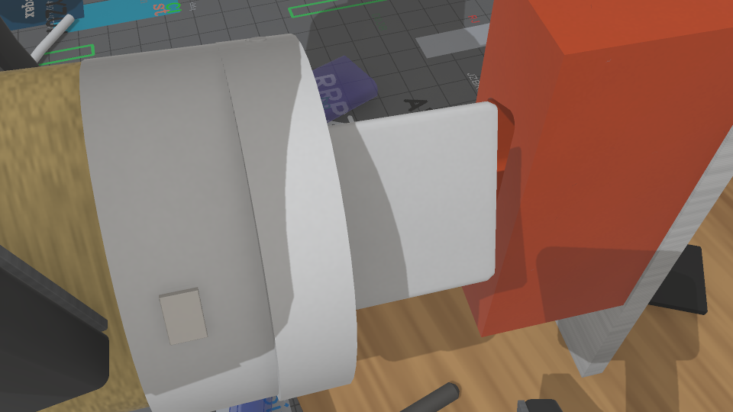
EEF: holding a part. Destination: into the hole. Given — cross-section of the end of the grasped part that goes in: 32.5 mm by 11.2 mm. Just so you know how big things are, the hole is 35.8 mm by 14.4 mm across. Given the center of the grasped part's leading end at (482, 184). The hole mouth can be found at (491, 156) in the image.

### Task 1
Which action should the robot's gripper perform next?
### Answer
Tilt the part's rear end 5° further from the camera, pivoting on its tip. Roll it 26° clockwise, as seen from its rear end. Shift the part 5 mm toward the top of the picture and 36 mm further from the camera. Then push it straight in.
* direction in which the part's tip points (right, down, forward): [0.96, -0.18, 0.23]
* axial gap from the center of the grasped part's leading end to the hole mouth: 15 mm
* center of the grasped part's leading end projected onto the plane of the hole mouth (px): (564, 169)
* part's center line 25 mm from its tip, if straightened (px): (340, 211)
